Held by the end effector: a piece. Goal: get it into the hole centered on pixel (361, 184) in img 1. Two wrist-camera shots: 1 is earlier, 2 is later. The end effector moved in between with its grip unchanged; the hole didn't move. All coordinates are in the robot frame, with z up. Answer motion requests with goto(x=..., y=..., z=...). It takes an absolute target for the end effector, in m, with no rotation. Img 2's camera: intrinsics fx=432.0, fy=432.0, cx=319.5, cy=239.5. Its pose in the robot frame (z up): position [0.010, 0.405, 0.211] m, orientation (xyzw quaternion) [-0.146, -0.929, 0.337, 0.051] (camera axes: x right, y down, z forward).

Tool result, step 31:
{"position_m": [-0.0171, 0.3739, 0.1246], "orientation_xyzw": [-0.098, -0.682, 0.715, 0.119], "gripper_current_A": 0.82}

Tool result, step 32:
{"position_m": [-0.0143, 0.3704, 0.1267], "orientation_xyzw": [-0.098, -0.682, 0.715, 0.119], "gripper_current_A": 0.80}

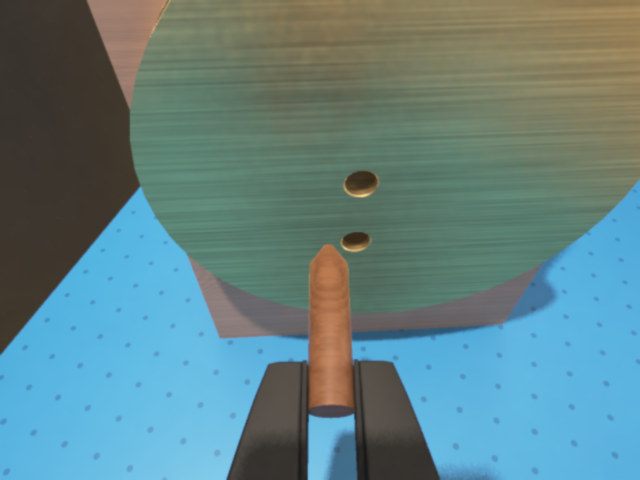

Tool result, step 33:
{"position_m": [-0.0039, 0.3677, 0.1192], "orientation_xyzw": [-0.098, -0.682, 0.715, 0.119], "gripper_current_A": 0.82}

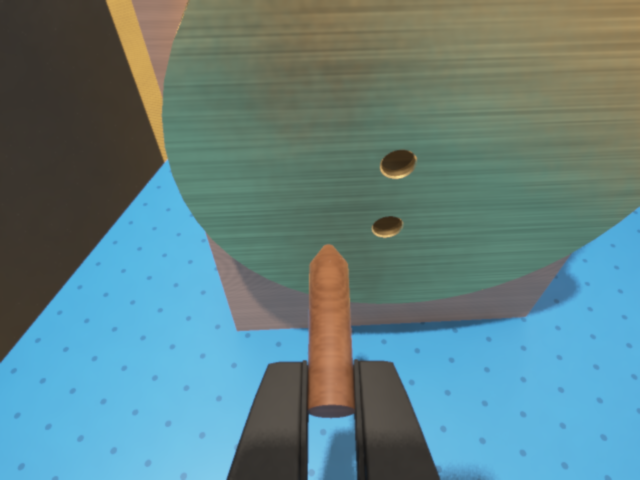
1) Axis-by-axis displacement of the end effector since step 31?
[0.0132, -0.0062, -0.0054]
